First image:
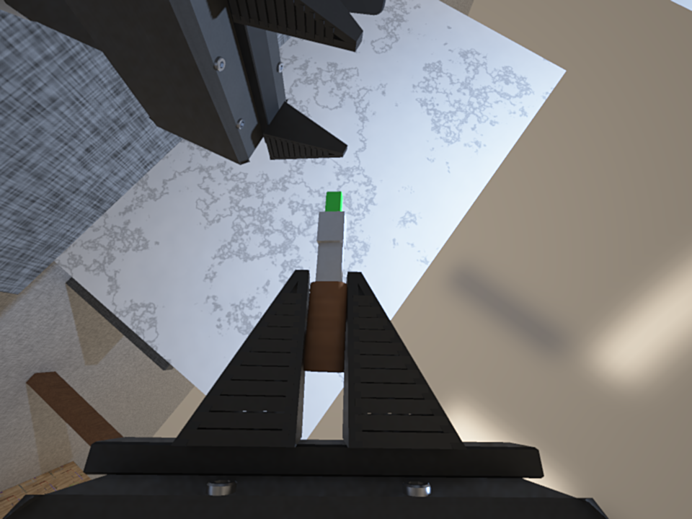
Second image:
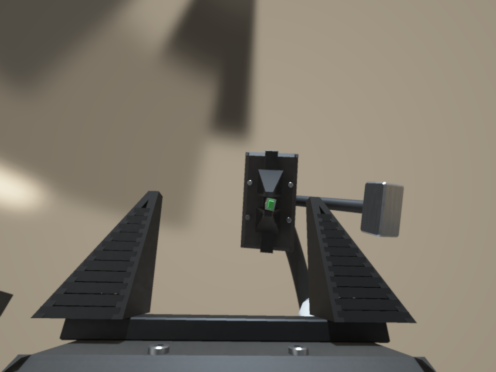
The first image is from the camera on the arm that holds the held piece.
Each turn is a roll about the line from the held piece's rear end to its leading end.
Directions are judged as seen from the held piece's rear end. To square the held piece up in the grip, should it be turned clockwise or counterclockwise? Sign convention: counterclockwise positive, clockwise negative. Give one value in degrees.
-9
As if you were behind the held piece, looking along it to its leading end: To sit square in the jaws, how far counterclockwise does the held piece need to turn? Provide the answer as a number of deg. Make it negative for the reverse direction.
-9
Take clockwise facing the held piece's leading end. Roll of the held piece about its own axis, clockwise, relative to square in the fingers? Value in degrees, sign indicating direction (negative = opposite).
+9
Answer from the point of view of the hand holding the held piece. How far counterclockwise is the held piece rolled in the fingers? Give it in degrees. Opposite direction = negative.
+9
